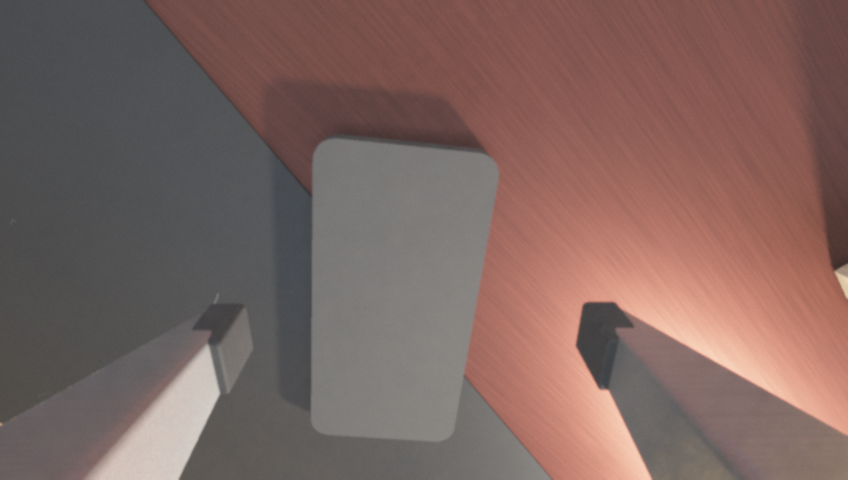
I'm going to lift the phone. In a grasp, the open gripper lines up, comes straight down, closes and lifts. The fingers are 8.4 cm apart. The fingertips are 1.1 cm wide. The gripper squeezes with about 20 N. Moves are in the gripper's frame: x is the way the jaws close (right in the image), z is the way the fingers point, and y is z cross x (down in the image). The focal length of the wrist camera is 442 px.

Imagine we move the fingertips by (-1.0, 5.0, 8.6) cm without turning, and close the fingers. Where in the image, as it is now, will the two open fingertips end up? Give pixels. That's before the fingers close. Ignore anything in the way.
(305, 311) and (481, 310)

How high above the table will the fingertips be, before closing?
0.6 cm

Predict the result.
It's held firmly, and lifts cleanly.
